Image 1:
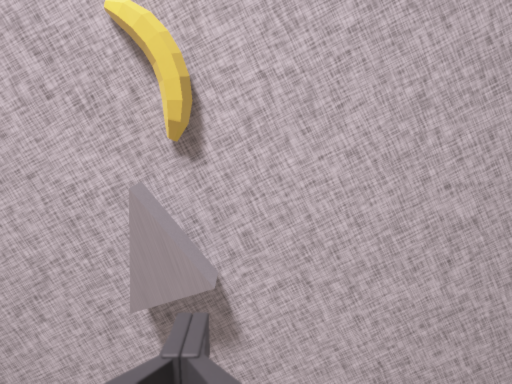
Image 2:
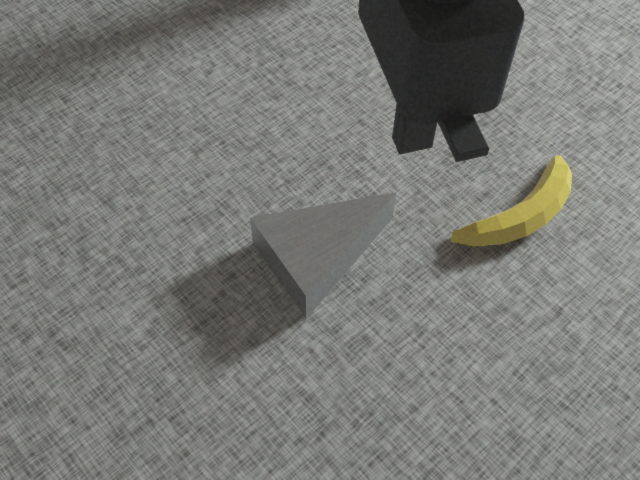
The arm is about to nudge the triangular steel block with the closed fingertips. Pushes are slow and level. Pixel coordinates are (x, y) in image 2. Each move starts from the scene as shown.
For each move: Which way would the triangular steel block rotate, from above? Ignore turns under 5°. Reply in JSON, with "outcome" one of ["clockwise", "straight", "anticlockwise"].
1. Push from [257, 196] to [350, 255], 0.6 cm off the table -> {"outcome": "clockwise"}
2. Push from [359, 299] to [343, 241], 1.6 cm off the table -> {"outcome": "anticlockwise"}
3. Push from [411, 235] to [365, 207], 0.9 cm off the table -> {"outcome": "anticlockwise"}
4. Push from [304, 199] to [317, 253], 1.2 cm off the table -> {"outcome": "straight"}
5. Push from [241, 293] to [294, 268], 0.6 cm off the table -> {"outcome": "straight"}
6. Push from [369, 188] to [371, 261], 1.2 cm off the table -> {"outcome": "clockwise"}
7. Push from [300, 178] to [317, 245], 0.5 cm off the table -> {"outcome": "straight"}
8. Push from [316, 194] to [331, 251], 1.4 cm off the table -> {"outcome": "clockwise"}
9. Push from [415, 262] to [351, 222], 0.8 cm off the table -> {"outcome": "anticlockwise"}
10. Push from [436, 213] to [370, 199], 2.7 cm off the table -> {"outcome": "anticlockwise"}
